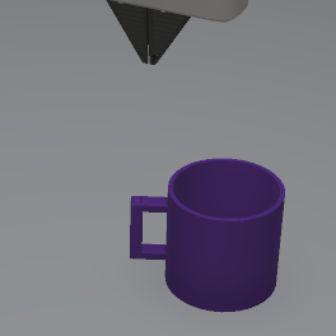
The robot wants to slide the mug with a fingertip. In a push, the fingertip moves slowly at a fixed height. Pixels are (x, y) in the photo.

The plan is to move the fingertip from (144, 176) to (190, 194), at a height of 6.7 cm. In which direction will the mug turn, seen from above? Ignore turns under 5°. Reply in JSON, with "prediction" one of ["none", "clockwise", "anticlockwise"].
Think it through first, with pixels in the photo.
In the photo, it goes mostly right.
The center of mass is at (215, 241). Projected to the push's height, it's at (217, 205).
The push's line passes through the center of mass.
Pushing right, through the center of mass, slides it with almost no turn.
Answer: {"prediction": "none"}
